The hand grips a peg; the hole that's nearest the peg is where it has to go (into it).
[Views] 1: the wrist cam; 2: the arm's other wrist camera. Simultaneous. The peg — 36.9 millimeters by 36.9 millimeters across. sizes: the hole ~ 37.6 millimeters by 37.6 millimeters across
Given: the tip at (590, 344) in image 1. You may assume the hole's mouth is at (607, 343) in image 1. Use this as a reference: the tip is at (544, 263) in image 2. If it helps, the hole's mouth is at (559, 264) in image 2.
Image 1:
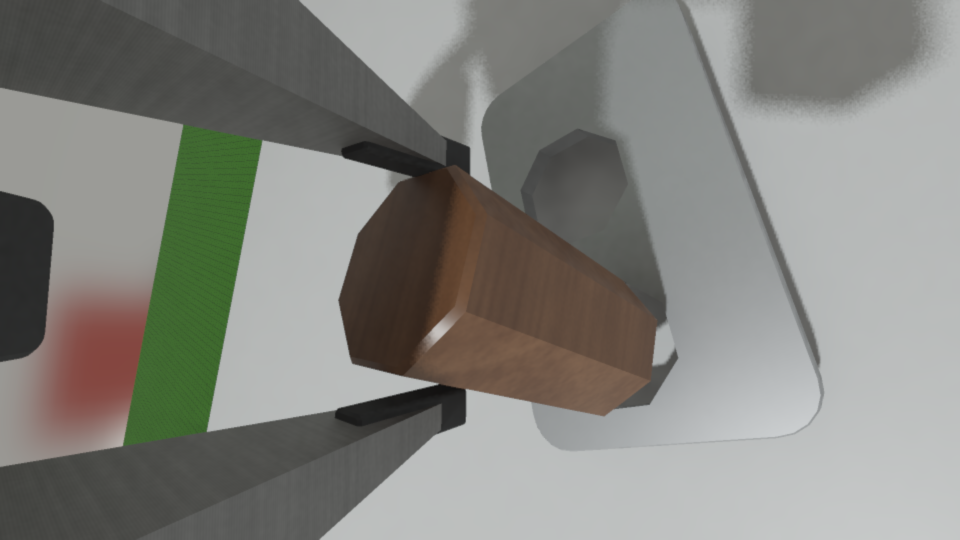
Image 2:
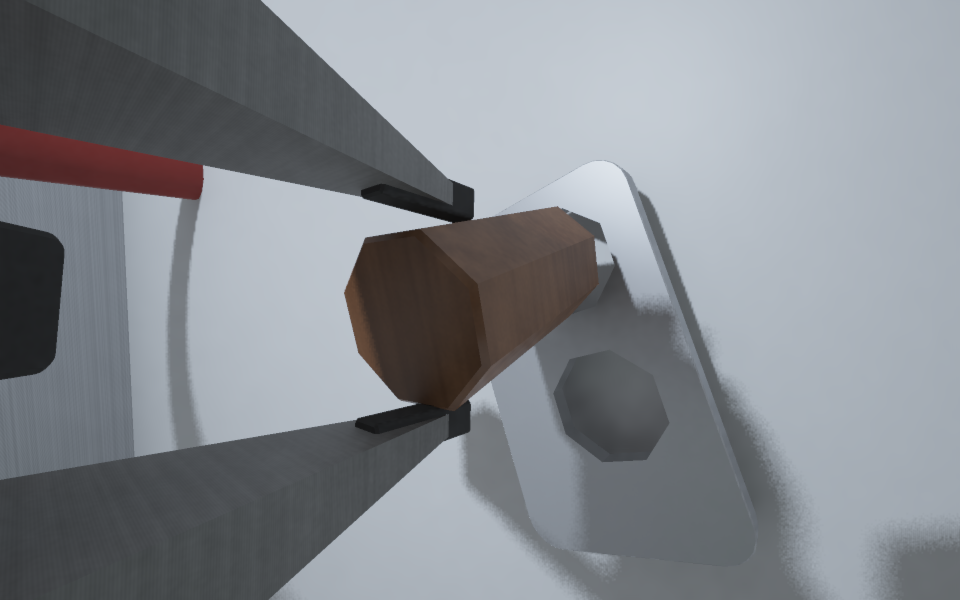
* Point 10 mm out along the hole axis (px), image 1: (592, 343)
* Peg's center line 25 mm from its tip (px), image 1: (539, 322)
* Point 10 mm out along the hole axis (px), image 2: (546, 263)
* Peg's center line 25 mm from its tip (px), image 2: (509, 279)
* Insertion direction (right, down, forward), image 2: [0.61, -0.06, 0.79]
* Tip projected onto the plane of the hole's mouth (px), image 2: (559, 264)
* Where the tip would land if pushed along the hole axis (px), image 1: (607, 344)

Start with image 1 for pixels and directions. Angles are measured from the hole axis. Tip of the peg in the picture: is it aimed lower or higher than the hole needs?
lower

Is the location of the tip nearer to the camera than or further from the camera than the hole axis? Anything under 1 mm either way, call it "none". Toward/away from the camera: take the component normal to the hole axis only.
none

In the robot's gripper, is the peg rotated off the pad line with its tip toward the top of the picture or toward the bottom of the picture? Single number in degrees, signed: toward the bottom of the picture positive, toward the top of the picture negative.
17

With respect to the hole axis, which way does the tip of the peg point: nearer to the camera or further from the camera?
Nearer

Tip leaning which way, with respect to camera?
Toward the camera.
